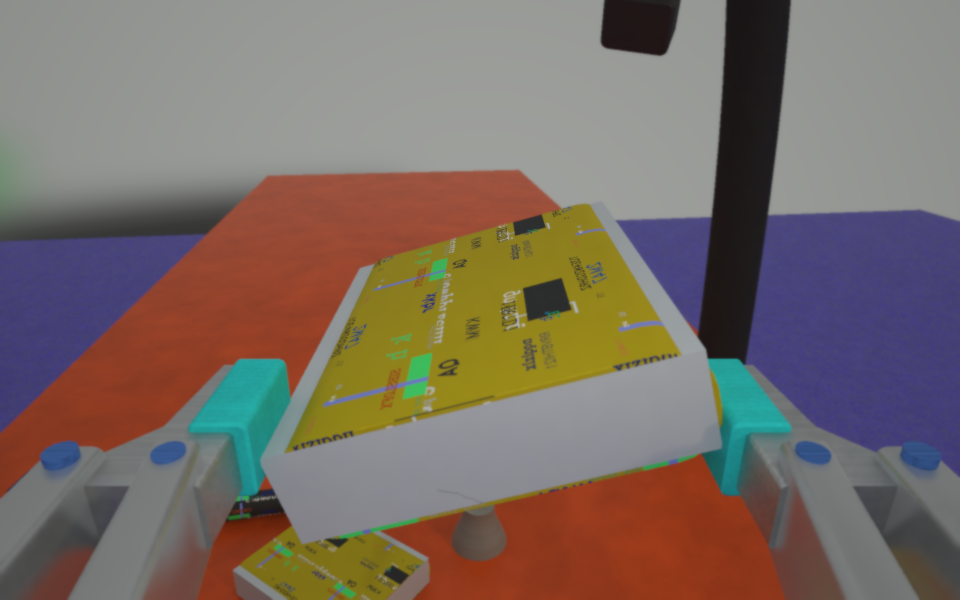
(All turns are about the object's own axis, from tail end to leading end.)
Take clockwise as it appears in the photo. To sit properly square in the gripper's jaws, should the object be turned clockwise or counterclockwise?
Clockwise
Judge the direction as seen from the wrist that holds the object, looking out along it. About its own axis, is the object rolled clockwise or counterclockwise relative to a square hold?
Counterclockwise
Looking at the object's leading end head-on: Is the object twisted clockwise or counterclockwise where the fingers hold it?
Clockwise
